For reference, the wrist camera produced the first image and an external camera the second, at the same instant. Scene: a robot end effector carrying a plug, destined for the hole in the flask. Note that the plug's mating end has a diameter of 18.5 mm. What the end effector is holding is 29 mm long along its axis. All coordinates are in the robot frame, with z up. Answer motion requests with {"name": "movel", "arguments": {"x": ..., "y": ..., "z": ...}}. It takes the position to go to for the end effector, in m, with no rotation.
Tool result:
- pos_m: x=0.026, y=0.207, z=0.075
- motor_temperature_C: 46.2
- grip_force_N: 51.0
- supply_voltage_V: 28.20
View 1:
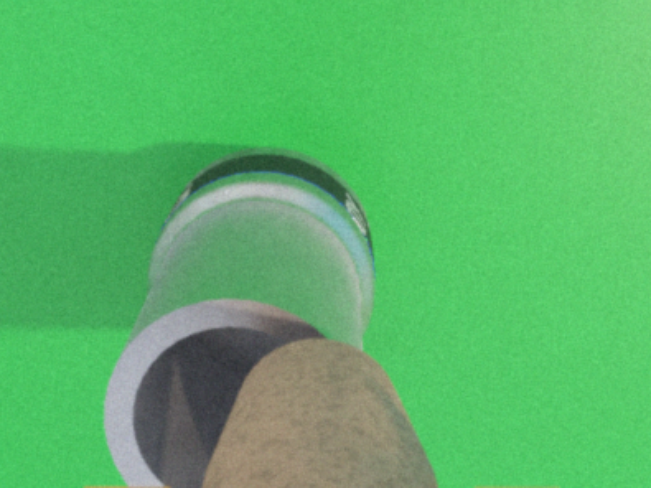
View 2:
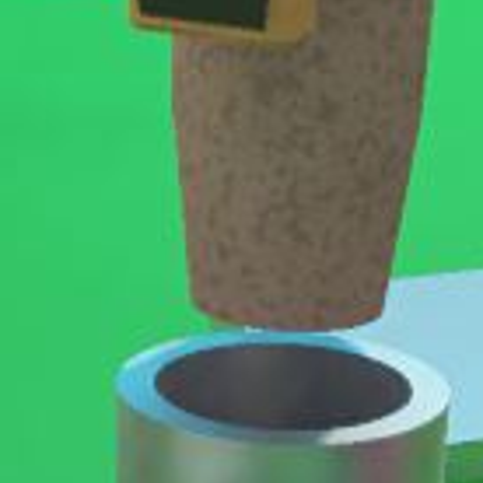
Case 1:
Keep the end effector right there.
{"name": "movel", "arguments": {"x": 0.026, "y": 0.207, "z": 0.075}}
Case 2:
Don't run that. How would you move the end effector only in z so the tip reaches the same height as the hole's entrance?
{"name": "movel", "arguments": {"x": 0.026, "y": 0.207, "z": 0.072}}
